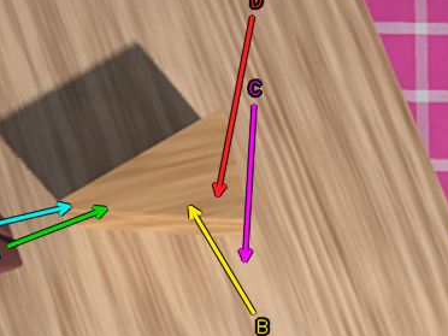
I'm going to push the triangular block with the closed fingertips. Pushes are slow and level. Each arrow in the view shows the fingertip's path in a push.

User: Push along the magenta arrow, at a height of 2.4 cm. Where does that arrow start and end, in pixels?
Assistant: From (254, 105) to (245, 260)

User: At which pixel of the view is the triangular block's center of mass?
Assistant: (179, 191)

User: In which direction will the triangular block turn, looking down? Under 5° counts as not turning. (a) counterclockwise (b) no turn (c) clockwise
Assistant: c
